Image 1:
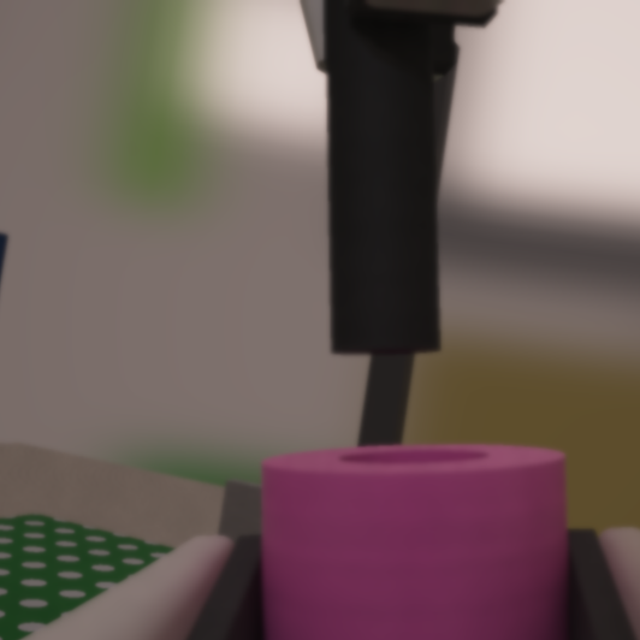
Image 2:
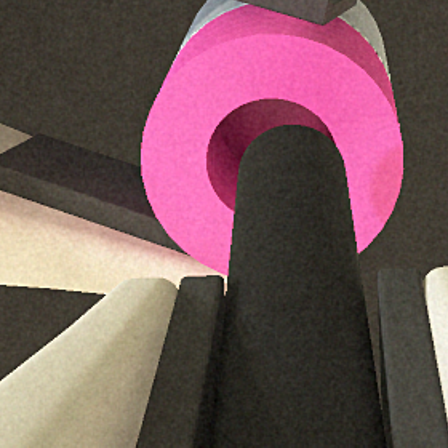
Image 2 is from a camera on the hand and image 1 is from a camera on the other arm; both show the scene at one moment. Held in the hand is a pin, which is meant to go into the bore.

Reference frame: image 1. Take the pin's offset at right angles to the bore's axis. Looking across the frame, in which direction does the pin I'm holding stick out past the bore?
To the left.

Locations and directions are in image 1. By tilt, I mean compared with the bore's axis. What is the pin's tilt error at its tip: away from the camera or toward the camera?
The tip is off by 2.0° toward the camera.

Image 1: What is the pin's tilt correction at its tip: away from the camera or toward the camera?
The tip needs 2.0° away from the camera.

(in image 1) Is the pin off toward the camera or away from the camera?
away from the camera

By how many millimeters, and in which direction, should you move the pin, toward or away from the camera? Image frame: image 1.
1.6 mm toward the camera

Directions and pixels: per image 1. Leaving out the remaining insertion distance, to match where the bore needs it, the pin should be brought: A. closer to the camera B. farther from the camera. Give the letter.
A
